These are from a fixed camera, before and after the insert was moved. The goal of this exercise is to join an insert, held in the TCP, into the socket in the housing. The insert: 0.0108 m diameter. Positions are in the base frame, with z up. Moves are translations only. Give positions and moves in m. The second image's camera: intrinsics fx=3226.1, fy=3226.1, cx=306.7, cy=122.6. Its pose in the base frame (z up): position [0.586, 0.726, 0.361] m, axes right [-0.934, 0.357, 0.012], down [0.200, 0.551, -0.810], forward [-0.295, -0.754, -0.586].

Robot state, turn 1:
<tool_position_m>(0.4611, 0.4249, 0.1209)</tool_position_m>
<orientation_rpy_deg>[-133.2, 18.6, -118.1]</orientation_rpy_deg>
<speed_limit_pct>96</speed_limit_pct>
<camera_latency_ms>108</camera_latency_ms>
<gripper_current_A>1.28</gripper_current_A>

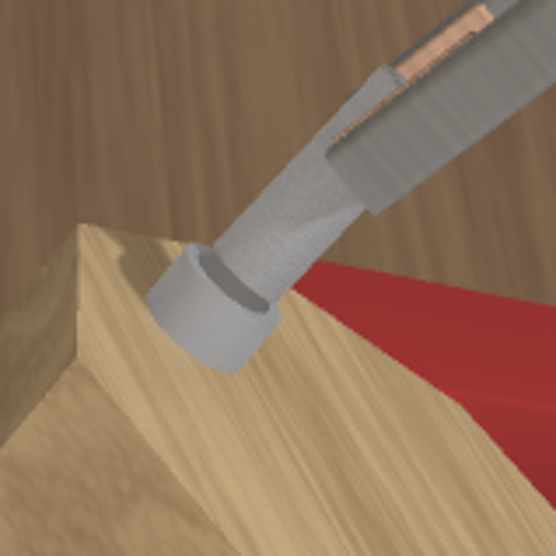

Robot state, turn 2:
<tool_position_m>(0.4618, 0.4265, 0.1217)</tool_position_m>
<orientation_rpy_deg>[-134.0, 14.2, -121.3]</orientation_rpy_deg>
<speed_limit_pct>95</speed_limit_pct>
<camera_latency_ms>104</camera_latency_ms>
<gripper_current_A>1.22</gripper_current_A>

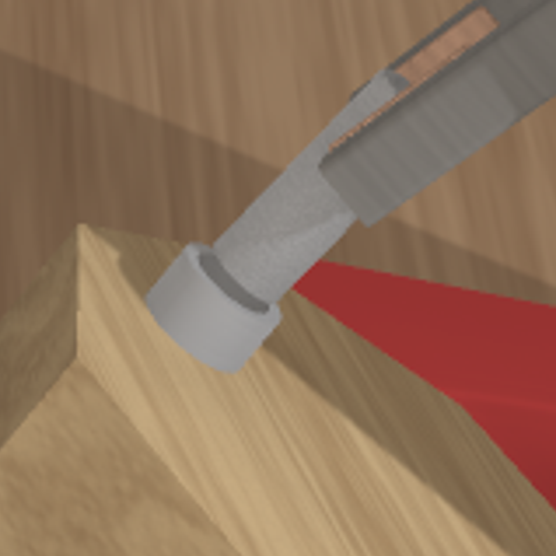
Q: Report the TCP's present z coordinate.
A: 0.1217 m
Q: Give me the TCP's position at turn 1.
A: (0.4611, 0.4249, 0.1209)
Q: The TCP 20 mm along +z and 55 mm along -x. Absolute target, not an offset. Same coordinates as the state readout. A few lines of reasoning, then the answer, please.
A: Now at (0.4618, 0.4265, 0.1217)
Move by (-0.0550, 0.0000, 0.0200)
x: 0.4618 - 0.0550 = 0.4068
y: 0.4265 + 0.0000 = 0.4265
z: 0.1217 + 0.0200 = 0.1417
=> (0.4068, 0.4265, 0.1417)
